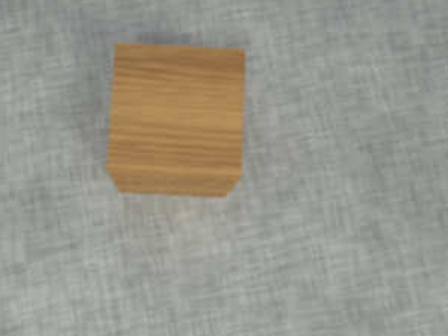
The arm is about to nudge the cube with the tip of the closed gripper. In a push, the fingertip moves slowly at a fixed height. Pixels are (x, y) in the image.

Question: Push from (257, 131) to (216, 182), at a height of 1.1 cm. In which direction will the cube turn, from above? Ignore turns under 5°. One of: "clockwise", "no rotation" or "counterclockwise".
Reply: clockwise
